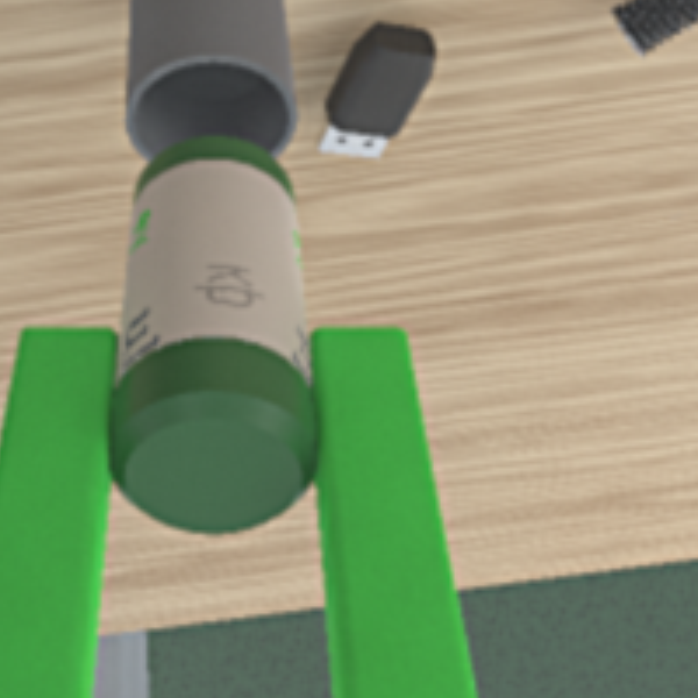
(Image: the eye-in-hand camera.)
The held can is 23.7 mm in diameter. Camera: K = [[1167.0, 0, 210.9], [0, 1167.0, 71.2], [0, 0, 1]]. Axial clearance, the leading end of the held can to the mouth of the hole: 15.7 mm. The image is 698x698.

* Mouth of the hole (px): (211, 121)
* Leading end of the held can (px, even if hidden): (214, 193)
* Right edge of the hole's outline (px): (289, 118)
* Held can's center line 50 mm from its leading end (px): (213, 472)
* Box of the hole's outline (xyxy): [133, 61, 289, 175]
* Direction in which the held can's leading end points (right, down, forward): [0.00, -0.54, 0.84]
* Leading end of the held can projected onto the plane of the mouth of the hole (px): (211, 120)
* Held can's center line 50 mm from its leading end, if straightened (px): (226, 511)
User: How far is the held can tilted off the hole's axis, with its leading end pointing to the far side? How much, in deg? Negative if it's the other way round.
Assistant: 9
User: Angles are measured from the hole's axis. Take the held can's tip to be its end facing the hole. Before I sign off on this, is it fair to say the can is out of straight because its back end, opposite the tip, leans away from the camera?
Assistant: No
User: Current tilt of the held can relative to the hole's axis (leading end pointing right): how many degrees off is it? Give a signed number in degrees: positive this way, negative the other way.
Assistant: 1
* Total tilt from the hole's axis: 9°
